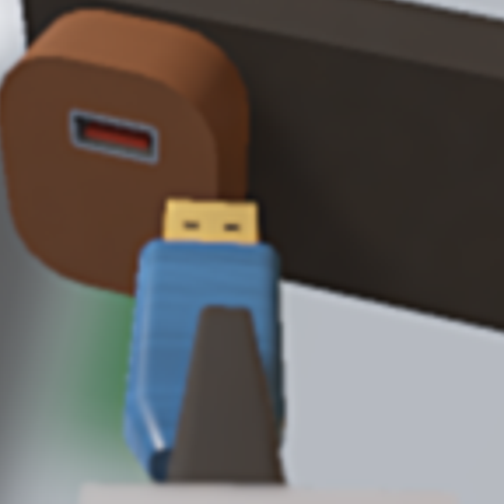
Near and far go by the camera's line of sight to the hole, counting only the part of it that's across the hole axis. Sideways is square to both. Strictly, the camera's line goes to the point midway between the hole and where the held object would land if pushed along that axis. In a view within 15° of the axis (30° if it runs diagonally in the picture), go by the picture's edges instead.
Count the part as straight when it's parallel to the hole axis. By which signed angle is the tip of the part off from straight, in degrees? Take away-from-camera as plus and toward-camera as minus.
+10.5°
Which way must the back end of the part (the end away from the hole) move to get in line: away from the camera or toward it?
Away from the camera
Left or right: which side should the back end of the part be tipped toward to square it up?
Left
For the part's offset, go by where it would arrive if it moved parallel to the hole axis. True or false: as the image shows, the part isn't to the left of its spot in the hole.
True
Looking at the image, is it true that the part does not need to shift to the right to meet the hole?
Yes
